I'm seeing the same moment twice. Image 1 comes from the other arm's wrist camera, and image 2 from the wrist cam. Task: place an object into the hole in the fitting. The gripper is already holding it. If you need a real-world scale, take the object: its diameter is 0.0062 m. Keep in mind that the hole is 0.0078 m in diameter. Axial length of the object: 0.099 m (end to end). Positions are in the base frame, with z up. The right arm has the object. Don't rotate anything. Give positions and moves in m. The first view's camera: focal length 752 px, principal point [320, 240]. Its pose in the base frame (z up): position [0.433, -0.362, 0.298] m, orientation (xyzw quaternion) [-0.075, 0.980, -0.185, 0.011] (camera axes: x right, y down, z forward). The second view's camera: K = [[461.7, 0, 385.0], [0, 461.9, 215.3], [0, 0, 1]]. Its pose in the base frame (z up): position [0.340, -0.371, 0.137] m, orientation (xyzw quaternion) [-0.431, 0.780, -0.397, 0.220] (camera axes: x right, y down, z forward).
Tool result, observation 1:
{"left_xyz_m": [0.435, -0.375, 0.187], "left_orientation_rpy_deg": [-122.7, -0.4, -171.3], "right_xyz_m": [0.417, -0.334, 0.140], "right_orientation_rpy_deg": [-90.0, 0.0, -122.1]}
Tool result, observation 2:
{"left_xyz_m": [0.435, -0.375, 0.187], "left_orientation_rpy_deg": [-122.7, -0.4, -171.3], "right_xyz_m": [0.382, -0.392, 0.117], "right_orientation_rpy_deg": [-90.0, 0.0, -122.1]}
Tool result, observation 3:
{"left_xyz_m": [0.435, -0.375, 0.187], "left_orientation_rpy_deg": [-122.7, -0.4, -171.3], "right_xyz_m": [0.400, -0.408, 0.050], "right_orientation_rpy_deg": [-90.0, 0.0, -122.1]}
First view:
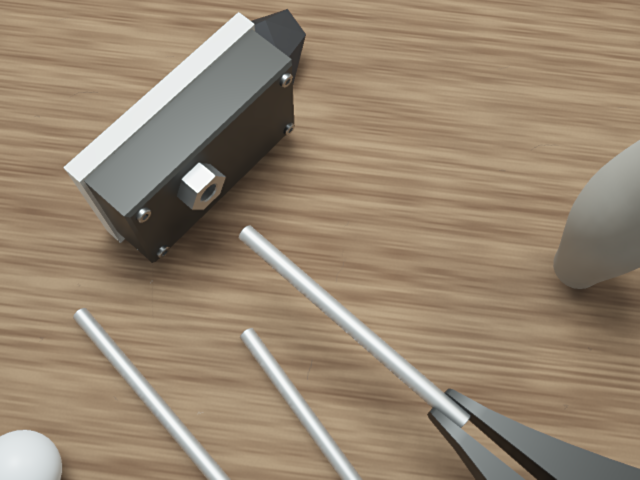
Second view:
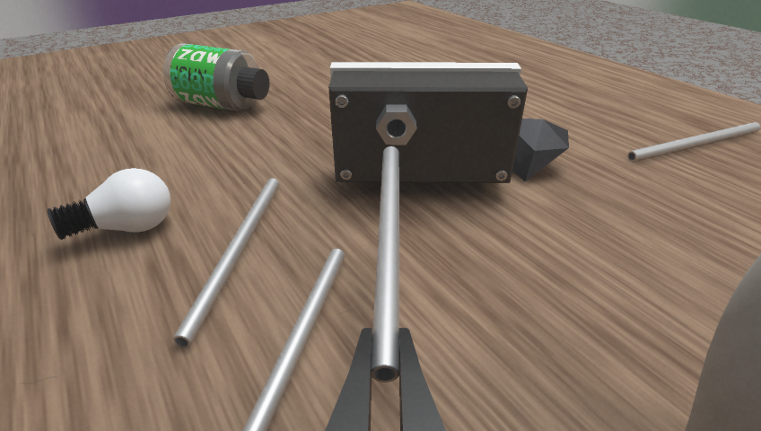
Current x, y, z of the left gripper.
[0.435, -0.375, 0.187]
